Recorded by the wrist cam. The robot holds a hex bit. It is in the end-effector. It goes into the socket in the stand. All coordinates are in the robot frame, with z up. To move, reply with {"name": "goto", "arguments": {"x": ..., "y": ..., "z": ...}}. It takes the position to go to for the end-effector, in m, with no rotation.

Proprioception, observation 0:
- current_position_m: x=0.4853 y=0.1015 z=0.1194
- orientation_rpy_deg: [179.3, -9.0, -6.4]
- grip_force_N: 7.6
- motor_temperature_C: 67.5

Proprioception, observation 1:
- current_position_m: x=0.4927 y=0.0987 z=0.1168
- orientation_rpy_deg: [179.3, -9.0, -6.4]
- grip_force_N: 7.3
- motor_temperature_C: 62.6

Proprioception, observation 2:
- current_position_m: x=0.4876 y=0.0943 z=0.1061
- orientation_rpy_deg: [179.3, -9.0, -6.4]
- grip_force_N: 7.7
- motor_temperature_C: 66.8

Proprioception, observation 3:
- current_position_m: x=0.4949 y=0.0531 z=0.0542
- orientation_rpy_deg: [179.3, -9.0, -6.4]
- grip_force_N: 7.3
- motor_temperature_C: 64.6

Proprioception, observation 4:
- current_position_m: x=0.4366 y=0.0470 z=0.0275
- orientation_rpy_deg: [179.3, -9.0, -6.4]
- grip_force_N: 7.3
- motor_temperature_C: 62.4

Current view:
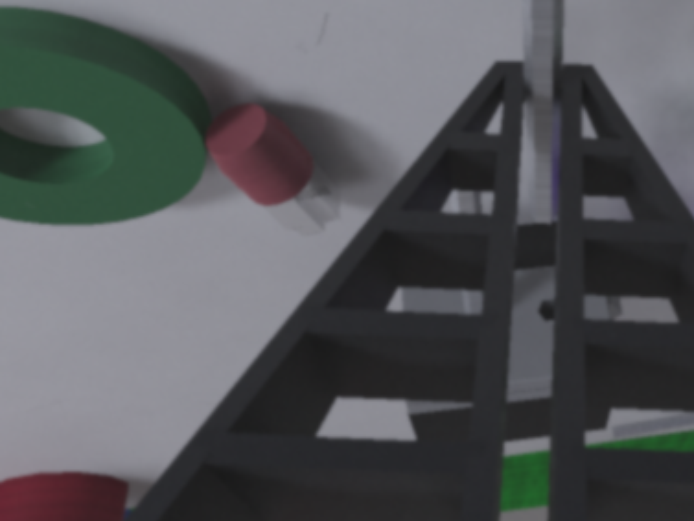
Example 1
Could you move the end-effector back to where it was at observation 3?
{"name": "goto", "arguments": {"x": 0.4949, "y": 0.0531, "z": 0.0542}}
